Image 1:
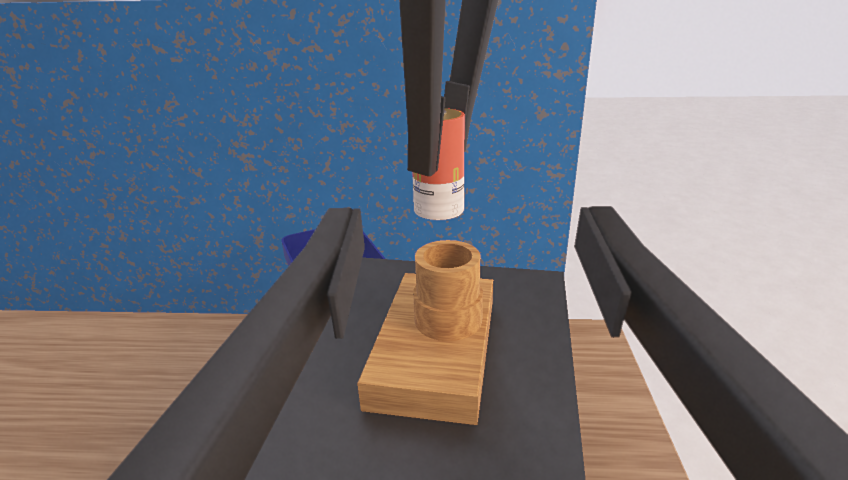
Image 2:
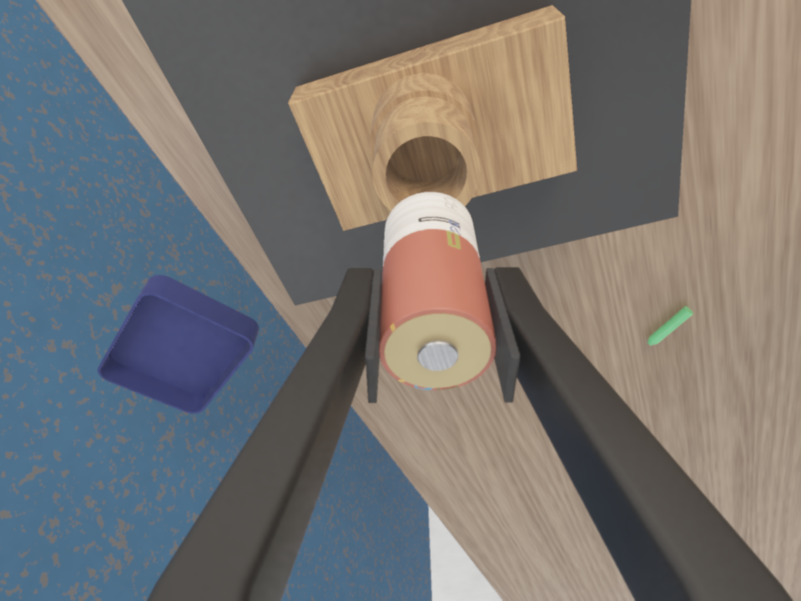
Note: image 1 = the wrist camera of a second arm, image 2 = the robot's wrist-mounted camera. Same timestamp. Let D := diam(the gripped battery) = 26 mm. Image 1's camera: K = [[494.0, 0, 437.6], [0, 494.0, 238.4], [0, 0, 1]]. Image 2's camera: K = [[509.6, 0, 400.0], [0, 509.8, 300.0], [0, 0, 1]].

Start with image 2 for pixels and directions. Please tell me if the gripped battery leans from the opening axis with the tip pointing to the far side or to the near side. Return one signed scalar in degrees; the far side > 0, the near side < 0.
0.0

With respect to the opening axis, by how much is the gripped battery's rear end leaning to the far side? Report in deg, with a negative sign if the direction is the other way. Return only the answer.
0.0

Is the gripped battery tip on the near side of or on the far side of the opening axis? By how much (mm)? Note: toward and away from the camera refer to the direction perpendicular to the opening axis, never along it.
far side, 5 mm

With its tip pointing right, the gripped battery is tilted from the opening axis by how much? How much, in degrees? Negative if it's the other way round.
0.0

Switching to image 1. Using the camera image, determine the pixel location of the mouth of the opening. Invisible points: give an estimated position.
[447, 255]

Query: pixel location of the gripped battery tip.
[438, 209]

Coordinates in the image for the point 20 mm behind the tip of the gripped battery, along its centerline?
[438, 173]

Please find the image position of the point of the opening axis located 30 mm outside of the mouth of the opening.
[447, 204]

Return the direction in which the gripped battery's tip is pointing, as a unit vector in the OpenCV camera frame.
[0.02, 0.88, 0.47]

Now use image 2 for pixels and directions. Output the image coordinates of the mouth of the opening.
[426, 175]

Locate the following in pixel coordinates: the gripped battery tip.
[428, 231]

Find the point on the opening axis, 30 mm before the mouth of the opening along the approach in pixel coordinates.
[429, 223]

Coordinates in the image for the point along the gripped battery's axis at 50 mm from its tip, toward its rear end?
[437, 353]

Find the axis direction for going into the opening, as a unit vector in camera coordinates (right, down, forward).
[0.00, -0.64, 0.77]

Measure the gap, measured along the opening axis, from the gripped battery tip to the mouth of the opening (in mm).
26 mm

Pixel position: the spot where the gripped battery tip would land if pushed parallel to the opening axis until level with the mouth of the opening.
[425, 188]

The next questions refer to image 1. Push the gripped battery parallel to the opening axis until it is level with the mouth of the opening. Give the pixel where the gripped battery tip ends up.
[439, 253]
